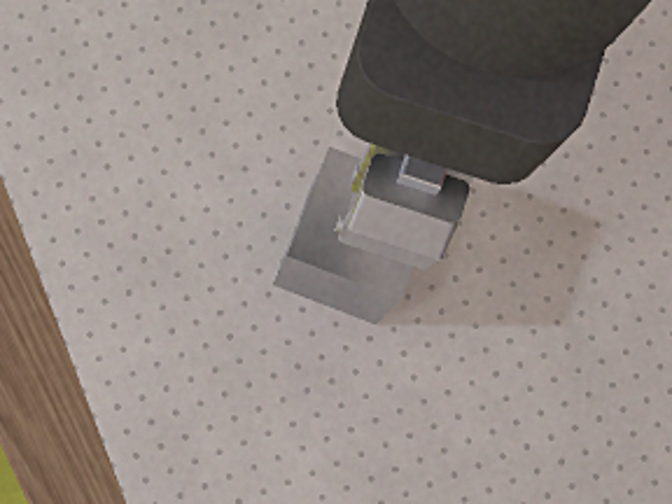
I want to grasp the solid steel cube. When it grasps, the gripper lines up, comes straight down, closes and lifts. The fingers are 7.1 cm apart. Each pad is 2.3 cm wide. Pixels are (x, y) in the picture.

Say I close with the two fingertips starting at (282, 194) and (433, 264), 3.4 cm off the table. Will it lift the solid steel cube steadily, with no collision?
Yes.
